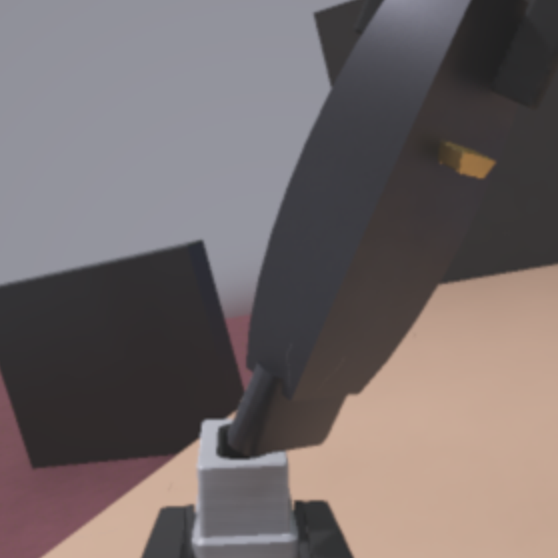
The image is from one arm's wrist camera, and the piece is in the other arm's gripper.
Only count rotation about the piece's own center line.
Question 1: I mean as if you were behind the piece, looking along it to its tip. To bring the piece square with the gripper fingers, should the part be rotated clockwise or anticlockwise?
Anticlockwise
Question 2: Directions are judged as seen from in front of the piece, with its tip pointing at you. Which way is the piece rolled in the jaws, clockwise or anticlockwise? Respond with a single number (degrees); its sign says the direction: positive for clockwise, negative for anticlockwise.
-19
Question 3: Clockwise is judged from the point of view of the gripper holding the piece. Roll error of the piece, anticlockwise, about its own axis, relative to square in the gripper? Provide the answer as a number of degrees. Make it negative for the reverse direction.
-19
